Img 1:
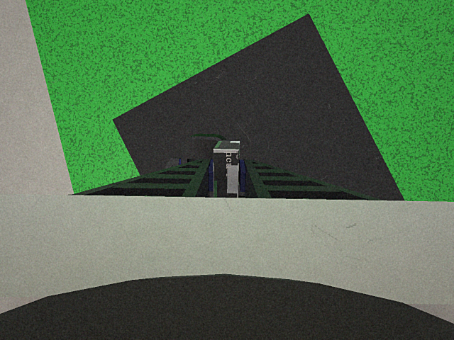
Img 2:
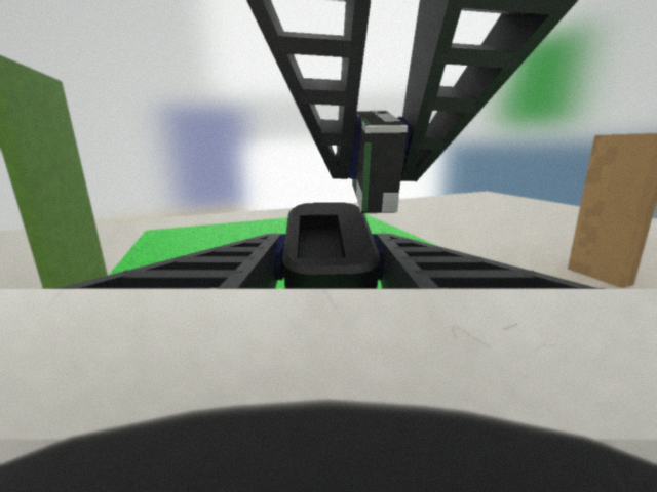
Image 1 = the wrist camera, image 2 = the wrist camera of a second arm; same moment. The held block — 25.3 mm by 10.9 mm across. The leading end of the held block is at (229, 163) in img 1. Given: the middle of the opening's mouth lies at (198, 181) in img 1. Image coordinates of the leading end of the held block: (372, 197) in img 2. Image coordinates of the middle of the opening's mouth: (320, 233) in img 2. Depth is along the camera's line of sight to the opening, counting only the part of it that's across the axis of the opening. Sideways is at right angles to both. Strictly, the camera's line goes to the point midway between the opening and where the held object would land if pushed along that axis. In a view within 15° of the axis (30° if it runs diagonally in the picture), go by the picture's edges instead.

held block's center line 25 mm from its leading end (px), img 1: (225, 178)
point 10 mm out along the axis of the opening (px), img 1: (195, 187)
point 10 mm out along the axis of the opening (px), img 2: (319, 203)
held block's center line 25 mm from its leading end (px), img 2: (377, 118)
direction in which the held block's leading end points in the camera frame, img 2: [0.00, 0.86, 0.51]
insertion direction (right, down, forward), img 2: [-0.01, 0.87, 0.49]
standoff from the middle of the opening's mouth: 7 mm
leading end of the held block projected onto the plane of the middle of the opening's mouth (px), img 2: (370, 215)
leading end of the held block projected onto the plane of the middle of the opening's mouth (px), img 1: (229, 161)

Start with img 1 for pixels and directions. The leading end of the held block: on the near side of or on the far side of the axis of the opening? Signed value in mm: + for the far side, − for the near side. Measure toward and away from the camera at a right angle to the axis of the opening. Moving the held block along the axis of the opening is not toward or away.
-18

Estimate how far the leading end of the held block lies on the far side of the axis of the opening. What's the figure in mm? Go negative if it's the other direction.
-18
